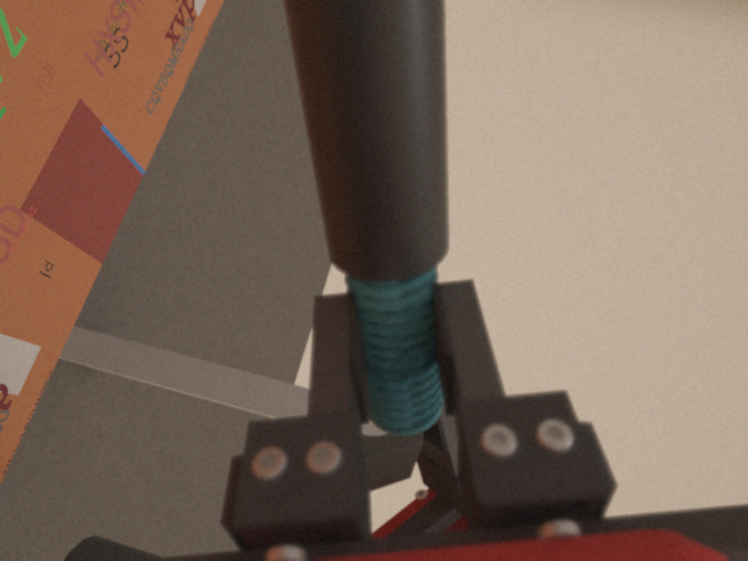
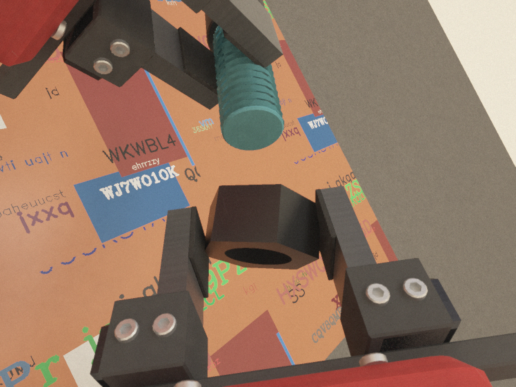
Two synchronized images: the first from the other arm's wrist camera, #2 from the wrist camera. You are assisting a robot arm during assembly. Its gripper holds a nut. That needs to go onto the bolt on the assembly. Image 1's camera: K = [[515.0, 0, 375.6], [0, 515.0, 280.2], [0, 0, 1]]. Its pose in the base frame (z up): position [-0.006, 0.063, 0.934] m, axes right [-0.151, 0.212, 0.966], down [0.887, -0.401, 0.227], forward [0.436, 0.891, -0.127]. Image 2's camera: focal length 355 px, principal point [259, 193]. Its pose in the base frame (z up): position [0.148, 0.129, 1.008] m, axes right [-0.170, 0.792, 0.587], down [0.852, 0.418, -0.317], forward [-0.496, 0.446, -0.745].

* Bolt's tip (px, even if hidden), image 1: [404, 405]
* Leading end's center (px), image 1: [369, 407]
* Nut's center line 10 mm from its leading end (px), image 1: [364, 429]
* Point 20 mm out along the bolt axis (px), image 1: [408, 454]
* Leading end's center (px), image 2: [263, 205]
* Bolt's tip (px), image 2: [253, 131]
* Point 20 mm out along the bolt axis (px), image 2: [261, 185]
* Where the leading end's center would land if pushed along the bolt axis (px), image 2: [257, 165]
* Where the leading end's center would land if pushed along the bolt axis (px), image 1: [363, 368]
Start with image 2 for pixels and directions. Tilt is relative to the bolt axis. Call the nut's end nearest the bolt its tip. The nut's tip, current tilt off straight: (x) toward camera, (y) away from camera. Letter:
x
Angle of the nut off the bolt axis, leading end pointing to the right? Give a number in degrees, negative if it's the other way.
13.1
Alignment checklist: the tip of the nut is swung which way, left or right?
right
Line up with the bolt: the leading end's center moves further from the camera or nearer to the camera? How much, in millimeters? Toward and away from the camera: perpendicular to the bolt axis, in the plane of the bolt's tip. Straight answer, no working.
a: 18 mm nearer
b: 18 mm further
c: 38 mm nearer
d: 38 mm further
a
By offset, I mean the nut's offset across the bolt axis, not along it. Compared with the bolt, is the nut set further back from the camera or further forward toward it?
Further back
